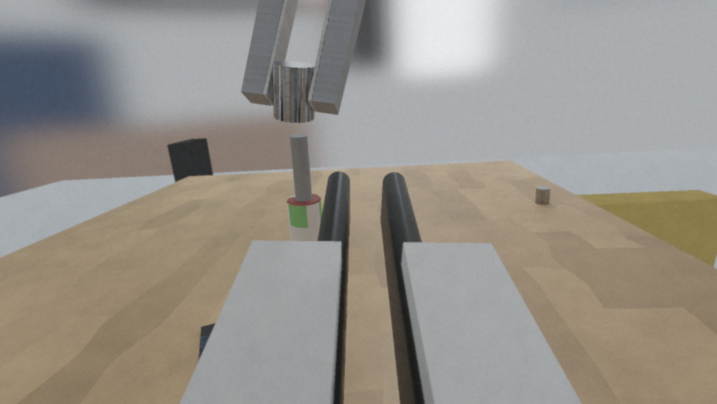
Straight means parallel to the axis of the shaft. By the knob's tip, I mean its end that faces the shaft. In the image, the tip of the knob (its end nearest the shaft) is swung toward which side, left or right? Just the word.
left

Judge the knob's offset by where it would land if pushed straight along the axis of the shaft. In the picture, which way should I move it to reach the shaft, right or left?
right

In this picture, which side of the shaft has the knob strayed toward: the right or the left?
It has strayed toward the left.

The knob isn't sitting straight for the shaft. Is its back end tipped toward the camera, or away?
Toward

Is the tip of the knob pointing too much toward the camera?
No

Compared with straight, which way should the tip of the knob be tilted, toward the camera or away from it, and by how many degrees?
Toward the camera, 8°
